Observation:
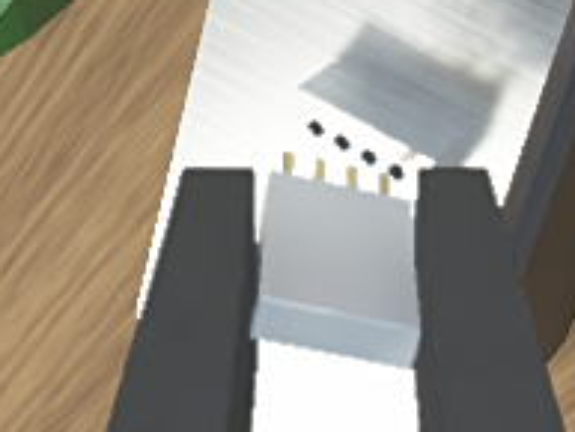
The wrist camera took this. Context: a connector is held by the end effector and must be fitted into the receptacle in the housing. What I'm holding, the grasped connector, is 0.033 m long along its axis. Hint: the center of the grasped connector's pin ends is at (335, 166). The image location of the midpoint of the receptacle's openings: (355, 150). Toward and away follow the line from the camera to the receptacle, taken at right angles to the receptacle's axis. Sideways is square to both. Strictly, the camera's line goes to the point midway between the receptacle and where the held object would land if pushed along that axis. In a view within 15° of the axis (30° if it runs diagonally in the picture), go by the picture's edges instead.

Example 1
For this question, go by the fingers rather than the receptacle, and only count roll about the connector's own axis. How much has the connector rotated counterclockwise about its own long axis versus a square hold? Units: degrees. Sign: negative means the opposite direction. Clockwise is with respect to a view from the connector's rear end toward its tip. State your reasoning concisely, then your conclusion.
Across its tip, its midline runs from (283, 155) to (388, 178)
Square in the fingers, that would run from (281, 166) to (390, 166)
So it's rolled about 13° clockwise
=> -13

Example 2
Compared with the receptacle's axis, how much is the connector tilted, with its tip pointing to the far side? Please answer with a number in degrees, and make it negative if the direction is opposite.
+22

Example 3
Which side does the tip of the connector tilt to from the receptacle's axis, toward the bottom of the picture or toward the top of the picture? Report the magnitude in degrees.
21 degrees up
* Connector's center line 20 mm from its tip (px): (335, 262)
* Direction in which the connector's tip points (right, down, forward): [0.00, -0.31, 0.95]
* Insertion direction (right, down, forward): [0.50, -0.27, 0.82]
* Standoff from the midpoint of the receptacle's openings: 4.4 mm
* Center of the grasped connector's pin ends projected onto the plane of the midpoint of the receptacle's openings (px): (355, 150)
